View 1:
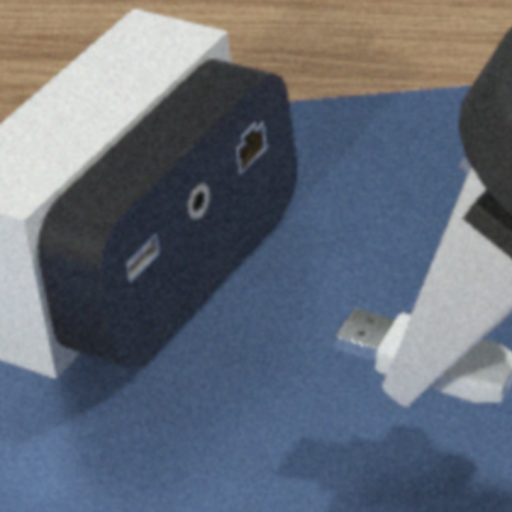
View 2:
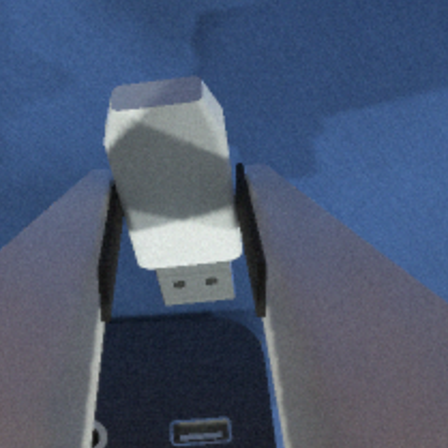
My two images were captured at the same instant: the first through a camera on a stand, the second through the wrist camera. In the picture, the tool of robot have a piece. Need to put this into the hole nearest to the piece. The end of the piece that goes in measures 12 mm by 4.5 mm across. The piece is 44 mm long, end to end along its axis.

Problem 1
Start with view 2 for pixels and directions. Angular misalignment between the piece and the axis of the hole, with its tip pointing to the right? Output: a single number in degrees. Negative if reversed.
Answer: 7
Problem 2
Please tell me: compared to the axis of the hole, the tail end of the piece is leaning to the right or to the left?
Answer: Left
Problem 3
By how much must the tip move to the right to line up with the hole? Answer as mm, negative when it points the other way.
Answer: 0
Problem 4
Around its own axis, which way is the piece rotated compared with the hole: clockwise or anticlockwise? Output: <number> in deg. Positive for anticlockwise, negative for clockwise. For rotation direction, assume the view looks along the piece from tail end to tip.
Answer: -2
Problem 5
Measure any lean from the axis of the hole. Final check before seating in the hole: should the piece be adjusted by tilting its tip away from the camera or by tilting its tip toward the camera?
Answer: It should be adjusted by tilting its tip 7° away from the camera.
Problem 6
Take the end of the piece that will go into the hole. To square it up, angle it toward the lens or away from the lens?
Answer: Away from the lens
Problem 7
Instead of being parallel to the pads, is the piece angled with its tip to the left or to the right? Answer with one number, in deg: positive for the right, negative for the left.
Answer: 7
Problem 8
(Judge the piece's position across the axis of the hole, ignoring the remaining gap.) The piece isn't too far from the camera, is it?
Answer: Yes, it is.
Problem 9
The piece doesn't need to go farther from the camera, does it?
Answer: No, it doesn't.
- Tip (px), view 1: [344, 327]
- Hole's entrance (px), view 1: [142, 257]
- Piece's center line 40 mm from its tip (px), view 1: [493, 374]
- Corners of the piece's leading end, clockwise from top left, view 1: [354, 306], [353, 320], [334, 349], [335, 335]
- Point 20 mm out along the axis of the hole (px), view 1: [206, 277]
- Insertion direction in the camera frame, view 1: [-0.88, -0.18, 0.44]
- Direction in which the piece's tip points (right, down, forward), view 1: [-0.93, -0.24, 0.28]
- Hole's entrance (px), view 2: [200, 431]
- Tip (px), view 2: [199, 292]
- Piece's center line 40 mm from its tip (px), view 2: [161, 118]
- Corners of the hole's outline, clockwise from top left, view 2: [172, 423], [227, 419], [229, 439], [173, 443]
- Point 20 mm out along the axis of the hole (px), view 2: [201, 399]
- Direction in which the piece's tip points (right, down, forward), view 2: [0.16, 0.82, 0.56]
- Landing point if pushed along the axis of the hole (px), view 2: [198, 419]
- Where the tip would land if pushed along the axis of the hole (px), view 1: [145, 267]
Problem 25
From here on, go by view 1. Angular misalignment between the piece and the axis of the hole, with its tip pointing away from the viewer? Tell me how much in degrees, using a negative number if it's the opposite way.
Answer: -10
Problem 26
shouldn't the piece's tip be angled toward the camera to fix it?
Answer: no
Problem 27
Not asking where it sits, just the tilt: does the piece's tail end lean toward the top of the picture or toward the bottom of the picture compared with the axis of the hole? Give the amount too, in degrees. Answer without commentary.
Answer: Down, 1°
